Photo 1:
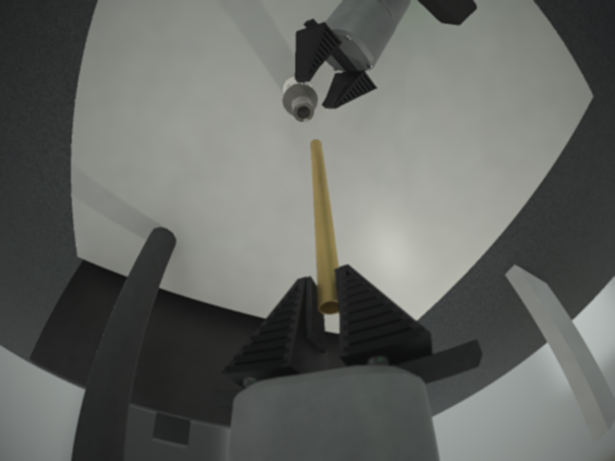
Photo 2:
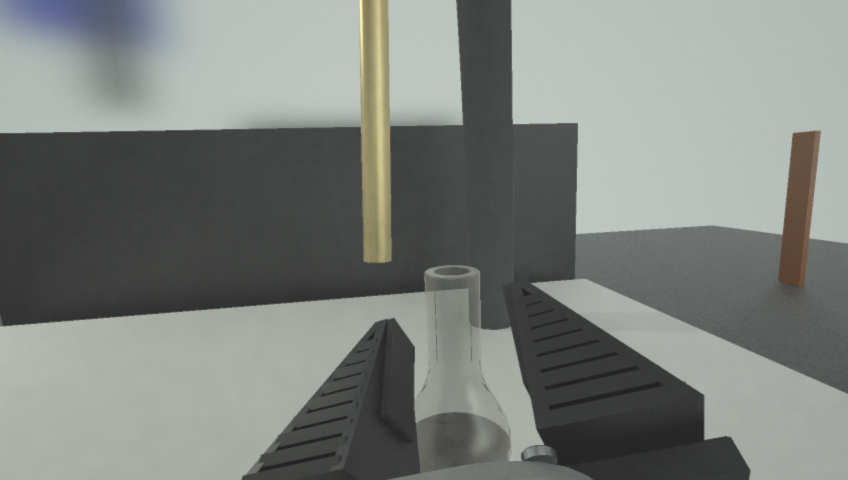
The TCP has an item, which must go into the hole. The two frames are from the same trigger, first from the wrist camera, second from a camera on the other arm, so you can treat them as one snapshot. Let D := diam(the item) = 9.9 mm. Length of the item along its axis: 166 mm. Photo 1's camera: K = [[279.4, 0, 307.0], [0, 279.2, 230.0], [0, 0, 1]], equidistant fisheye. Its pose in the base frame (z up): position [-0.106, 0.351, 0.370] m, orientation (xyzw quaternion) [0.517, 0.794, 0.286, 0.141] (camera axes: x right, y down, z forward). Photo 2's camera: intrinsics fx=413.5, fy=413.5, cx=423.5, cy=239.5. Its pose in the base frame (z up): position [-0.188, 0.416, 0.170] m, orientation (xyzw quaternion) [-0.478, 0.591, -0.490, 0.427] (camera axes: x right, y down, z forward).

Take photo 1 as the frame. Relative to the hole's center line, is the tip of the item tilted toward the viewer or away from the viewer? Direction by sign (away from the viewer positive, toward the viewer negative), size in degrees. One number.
-0.8

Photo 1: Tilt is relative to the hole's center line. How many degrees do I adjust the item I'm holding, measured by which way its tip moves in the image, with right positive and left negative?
-3.9°

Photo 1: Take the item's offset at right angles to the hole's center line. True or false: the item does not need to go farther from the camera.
True
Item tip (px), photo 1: (316, 144)
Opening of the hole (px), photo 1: (303, 112)
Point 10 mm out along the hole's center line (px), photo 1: (304, 115)
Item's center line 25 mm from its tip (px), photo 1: (317, 155)
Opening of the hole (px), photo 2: (451, 271)
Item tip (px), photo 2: (377, 260)
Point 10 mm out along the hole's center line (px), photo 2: (451, 239)
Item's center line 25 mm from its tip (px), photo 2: (376, 189)
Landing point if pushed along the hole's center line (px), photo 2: (377, 262)
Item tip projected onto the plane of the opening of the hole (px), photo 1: (315, 144)
